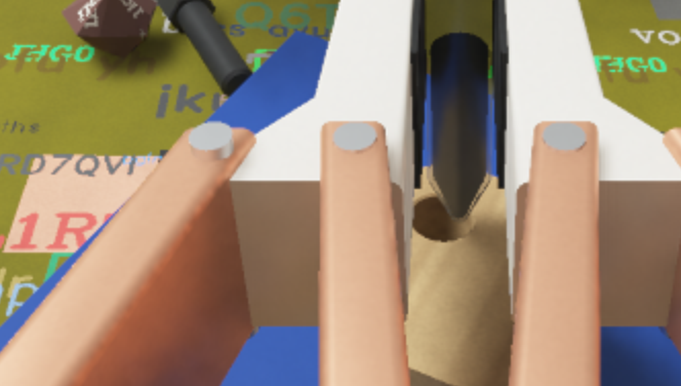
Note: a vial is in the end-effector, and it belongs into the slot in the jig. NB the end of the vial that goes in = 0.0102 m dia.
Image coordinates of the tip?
(459, 217)

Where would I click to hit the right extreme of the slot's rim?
(473, 220)

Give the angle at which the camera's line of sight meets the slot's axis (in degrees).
45

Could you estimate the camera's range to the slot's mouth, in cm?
18.9 cm

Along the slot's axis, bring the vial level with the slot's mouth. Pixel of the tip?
(457, 230)

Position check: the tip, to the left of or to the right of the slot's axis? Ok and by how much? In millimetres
3 mm right

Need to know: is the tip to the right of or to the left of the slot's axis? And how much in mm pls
3 mm right

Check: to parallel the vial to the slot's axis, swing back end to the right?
yes

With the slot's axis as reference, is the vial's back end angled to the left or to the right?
left

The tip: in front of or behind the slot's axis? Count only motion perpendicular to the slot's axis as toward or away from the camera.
in front

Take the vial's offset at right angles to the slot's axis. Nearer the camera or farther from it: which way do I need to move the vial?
Farther from it.

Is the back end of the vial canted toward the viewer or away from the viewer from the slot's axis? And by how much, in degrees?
1° toward
